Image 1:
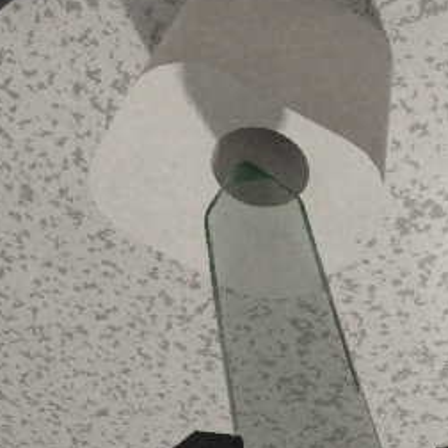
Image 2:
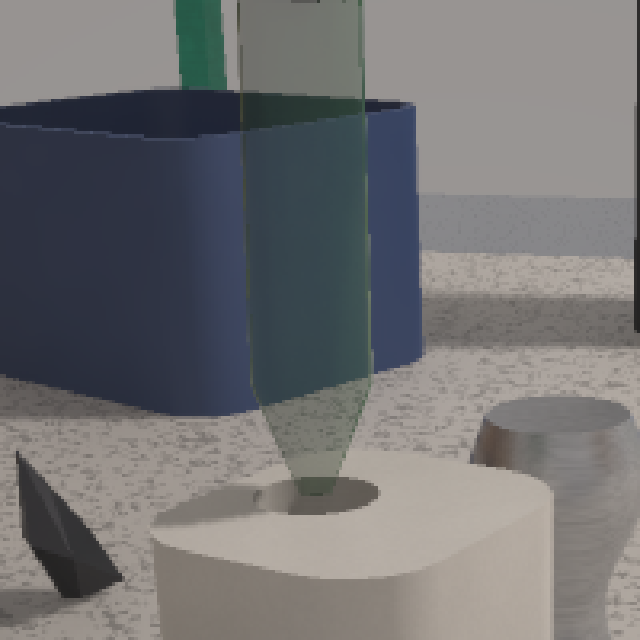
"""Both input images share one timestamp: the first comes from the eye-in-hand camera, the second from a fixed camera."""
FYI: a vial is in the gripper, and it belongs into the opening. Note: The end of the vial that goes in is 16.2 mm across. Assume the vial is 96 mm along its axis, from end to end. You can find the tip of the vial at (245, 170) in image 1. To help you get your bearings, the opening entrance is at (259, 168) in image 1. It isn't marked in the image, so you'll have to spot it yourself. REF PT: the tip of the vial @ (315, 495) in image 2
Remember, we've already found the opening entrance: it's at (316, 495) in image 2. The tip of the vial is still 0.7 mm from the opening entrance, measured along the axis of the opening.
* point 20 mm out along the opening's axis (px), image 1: (237, 240)
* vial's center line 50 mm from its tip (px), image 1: (292, 384)
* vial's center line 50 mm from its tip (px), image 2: (302, 106)
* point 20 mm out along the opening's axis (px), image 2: (307, 347)
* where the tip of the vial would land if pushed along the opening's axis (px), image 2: (315, 500)
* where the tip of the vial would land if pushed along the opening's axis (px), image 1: (246, 168)

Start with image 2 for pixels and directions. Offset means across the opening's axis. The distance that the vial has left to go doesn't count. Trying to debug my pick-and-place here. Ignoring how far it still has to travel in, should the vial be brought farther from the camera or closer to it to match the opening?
Farther

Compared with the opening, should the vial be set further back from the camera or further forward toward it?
Further back

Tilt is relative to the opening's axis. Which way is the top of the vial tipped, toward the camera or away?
away

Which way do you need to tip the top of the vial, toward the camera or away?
toward
